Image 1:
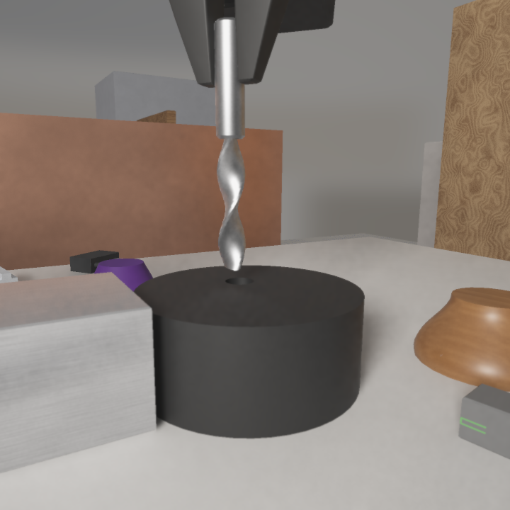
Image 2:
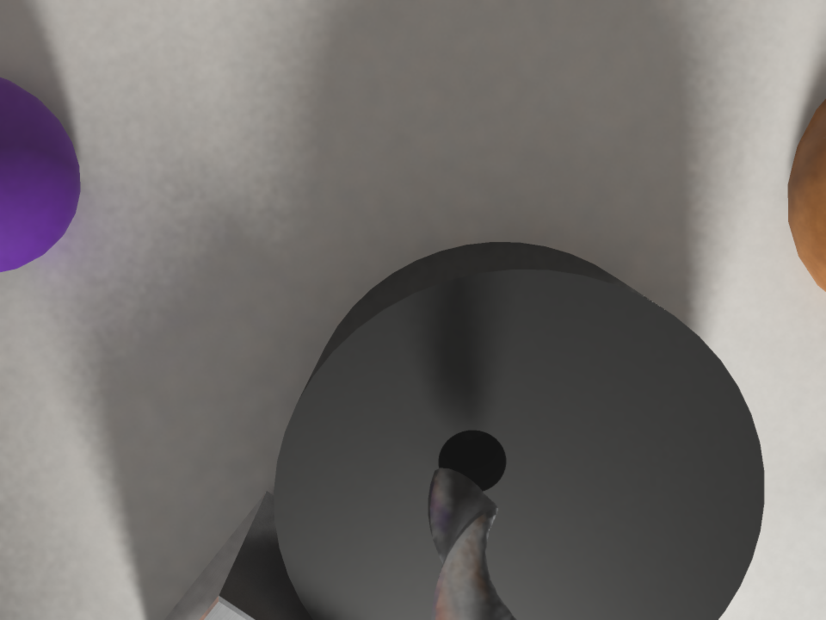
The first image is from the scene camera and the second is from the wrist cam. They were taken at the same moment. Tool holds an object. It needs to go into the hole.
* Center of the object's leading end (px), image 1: (232, 267)
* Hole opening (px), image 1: (239, 281)
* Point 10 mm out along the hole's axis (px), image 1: (239, 259)
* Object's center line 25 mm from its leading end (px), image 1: (231, 211)
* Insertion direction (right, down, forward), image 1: [-0.01, 0.98, 0.18]
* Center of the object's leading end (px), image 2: (460, 489)
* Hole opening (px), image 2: (472, 461)
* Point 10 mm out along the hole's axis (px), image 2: (476, 486)
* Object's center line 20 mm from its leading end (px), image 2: (468, 554)
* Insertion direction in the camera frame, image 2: [0.01, -0.22, 0.98]
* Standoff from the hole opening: 6.6 mm
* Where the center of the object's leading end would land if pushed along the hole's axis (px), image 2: (458, 473)
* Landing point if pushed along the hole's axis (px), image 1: (232, 281)
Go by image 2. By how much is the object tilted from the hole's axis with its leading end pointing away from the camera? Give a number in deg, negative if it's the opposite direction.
-2.0
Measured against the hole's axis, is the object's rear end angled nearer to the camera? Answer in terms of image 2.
No
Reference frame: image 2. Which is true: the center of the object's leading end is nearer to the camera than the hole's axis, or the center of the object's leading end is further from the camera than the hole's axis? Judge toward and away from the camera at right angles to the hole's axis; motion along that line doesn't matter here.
Further
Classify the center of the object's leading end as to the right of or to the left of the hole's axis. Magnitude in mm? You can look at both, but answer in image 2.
2.9 mm left
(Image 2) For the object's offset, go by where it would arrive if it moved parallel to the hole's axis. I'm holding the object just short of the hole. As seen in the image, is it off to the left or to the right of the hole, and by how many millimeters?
To the left, 2.9 mm
